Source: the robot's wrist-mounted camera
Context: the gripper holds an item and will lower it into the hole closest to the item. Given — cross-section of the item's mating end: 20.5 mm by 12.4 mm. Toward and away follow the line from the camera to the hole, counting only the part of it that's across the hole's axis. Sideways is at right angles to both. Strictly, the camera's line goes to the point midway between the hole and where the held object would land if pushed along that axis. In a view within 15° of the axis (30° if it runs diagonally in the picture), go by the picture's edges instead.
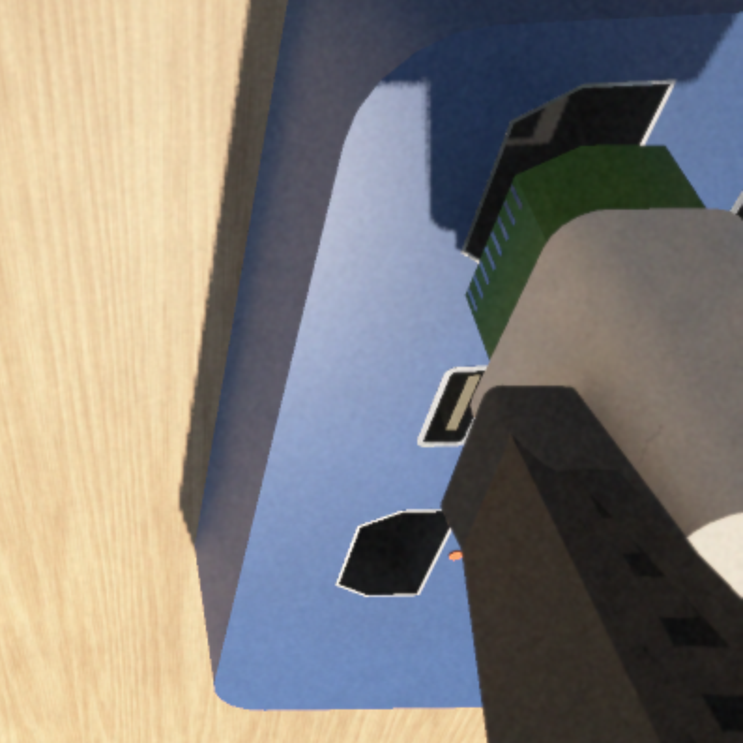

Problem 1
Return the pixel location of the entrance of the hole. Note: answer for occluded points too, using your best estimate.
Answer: [553, 187]
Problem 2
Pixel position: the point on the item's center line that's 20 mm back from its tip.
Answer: [616, 373]
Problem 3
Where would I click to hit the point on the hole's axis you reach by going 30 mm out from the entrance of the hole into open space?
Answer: [673, 393]
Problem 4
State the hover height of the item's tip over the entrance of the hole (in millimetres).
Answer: 4.7 mm
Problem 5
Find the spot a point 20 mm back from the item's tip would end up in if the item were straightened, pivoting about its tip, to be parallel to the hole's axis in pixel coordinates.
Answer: [625, 372]
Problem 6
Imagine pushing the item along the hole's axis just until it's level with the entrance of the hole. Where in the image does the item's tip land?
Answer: [535, 209]
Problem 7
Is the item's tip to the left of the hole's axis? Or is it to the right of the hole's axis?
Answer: left
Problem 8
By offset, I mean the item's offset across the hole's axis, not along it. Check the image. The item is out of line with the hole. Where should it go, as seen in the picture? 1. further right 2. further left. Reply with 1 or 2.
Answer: 1
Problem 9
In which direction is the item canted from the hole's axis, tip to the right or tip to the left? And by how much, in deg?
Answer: right, 1.9°
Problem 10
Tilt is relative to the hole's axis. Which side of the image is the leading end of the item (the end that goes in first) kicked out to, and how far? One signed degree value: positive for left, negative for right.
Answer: -1.9°
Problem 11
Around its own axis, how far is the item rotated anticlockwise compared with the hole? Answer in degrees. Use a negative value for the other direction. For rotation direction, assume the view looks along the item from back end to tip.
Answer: -0.9
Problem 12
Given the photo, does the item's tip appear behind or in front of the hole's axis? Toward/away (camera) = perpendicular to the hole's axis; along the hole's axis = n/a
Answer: behind
